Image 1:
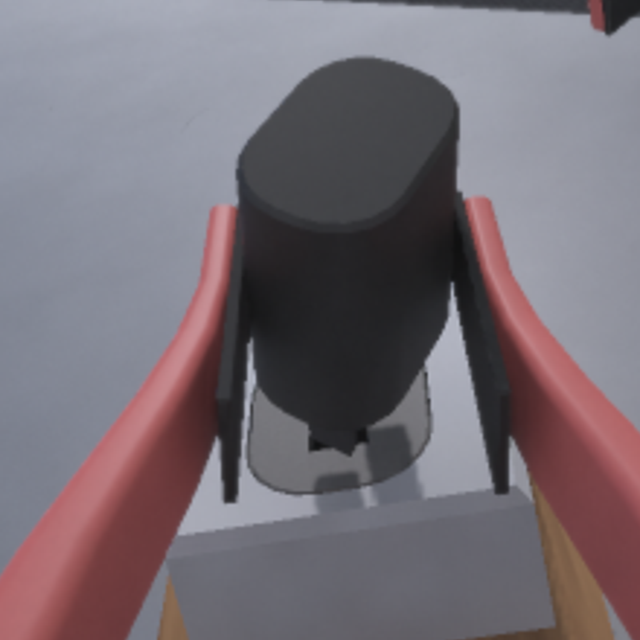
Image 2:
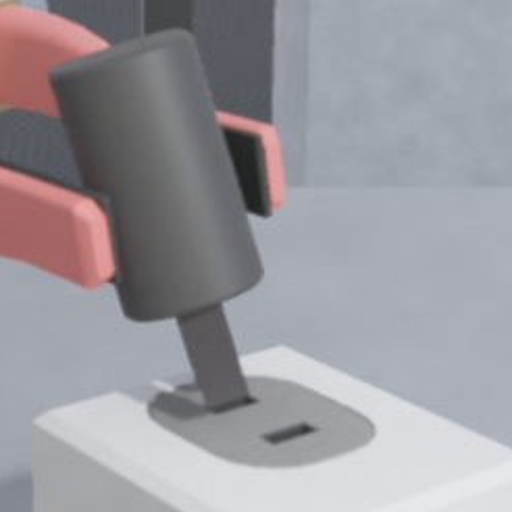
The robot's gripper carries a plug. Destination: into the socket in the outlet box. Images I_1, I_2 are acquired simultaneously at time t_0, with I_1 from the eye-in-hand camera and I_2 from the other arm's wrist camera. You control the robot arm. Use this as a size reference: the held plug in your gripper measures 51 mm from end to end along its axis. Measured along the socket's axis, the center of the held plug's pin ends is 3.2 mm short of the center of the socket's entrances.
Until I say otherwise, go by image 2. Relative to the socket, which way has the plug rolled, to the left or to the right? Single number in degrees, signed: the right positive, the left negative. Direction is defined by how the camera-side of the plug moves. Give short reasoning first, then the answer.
Across its tip, its midline runs from (202, 398) to (244, 385)
Matched to the socket, that would run from (206, 400) to (240, 383)
So it's rolled about 31° to the left
So: -31

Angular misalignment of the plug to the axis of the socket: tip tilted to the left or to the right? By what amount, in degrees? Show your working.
Tip at (223, 392)
50 mm back along its center line: (118, 55)
If it were straight, that would be at (230, 46)
The difference has a component of 113.7 px to the left
At about 7.35 px/mm, that's 113.7 / 7.35 = 15.5 mm
Its tail end leans asin(15.5 / 50) = 18° that way, so its tip points to the right
So: 18° right

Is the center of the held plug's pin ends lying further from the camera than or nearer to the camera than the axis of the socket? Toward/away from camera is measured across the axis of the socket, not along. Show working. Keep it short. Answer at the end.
Image 2: tip at (223, 392), socket at (259, 418)
Image 1: tip at (354, 408), socket at (338, 407)
Let g be the gap along the axis, d the offset away from image 2's camera, and s the offset to the right in image 2
s ≈ -5.2 mm
In image 2 it looks 3.6 mm out along the axis: 0.92 g + 0.4 d = 3.6
In image 1 it looks -0.5 mm out along the axis: 0.79 g - 0.4 d + 0.46 s = -0.5
Solving: g = 3.2 mm, d = 1.6 mm
So: Further

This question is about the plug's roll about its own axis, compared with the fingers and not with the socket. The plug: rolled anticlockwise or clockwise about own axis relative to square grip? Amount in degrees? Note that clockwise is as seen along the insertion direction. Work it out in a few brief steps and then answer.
Across its tip, its midline runs from (202, 398) to (244, 385)
Square in the fingers, that would run from (206, 400) to (240, 383)
So it's rolled about 31° clockwise
So: 31° clockwise

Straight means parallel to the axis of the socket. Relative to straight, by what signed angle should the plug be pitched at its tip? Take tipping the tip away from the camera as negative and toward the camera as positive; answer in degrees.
-7°
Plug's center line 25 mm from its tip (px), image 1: (353, 286)
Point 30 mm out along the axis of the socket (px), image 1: (296, 225)
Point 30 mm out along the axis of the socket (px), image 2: (264, 216)
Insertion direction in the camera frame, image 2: [-0.01, 0.96, 0.29]
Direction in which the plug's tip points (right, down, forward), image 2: [0.29, 0.94, 0.16]
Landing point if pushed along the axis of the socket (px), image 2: (223, 412)
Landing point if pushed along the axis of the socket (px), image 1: (359, 426)

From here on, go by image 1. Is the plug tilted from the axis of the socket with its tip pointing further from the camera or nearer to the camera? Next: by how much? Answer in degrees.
18° further

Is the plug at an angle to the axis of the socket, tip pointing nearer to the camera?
No

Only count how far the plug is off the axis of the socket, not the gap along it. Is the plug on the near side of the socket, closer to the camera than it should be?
Yes

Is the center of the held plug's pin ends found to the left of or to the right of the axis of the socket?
Right

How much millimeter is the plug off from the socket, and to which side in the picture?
2.2 mm to the right
